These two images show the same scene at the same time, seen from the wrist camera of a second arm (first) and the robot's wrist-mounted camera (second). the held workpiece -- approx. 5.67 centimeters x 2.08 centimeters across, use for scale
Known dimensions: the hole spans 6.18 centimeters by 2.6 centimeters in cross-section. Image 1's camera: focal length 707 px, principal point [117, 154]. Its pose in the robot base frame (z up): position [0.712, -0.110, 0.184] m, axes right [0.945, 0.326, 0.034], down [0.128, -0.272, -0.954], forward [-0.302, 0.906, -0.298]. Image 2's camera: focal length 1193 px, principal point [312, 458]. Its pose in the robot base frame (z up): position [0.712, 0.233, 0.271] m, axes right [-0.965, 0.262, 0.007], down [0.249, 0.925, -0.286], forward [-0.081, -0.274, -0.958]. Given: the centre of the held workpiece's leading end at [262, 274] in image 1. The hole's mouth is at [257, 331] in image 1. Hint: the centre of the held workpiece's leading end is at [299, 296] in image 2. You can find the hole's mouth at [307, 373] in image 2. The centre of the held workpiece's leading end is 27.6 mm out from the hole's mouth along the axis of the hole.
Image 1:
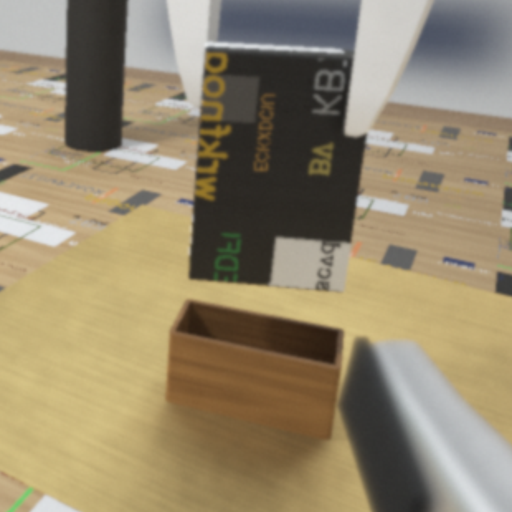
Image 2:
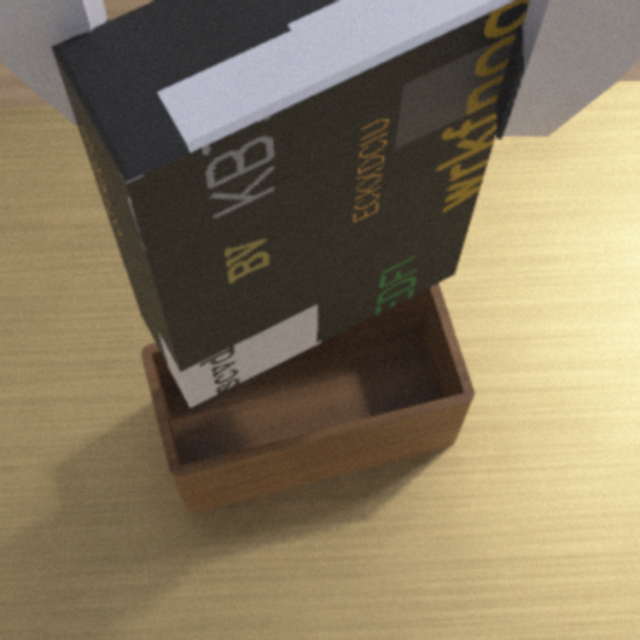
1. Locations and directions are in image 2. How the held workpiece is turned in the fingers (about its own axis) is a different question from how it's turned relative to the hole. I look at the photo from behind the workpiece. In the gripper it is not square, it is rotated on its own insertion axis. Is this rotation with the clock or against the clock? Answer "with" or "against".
against
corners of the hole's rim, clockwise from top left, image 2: [151, 353], [429, 284], [464, 393], [179, 466]
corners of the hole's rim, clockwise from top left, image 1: [189, 301], [338, 330], [335, 365], [174, 331]

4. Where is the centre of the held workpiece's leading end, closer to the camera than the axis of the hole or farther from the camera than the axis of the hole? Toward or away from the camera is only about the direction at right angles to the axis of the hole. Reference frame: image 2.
farther

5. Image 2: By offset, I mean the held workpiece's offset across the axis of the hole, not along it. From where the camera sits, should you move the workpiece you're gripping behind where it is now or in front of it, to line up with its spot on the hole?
In front

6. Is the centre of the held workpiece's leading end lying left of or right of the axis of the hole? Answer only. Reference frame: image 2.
left

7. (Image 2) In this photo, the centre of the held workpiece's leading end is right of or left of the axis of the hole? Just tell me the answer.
left
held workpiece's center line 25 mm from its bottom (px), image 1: [269, 213]
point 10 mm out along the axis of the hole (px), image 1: [259, 308]
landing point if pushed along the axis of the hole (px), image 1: [256, 337]
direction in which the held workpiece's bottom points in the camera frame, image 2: [-0.01, 0.27, 0.96]
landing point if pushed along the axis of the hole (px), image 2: [299, 350]

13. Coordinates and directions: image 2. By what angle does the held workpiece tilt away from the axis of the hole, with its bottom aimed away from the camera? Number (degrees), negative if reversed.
1

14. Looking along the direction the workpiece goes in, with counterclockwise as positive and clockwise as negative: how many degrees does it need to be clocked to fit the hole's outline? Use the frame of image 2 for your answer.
-13°

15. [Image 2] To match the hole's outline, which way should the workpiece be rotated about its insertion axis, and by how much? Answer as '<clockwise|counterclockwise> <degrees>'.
clockwise 13
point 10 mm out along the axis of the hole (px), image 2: [307, 355]
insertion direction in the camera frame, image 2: [-0.01, 0.29, 0.96]
